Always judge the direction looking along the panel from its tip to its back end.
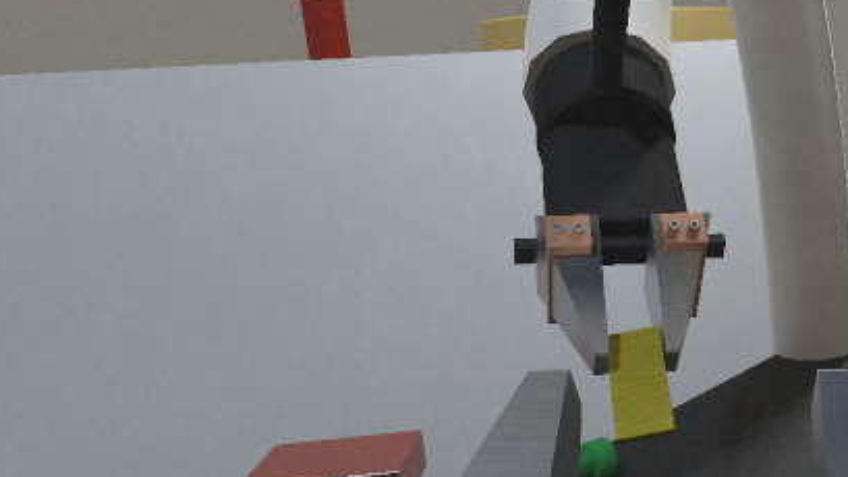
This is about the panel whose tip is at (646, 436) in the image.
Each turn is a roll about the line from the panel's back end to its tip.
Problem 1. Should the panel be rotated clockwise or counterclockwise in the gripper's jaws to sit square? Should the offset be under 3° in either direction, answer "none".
clockwise

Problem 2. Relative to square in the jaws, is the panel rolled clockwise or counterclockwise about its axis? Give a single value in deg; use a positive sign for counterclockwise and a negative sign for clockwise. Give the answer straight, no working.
12

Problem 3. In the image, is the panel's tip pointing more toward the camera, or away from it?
toward
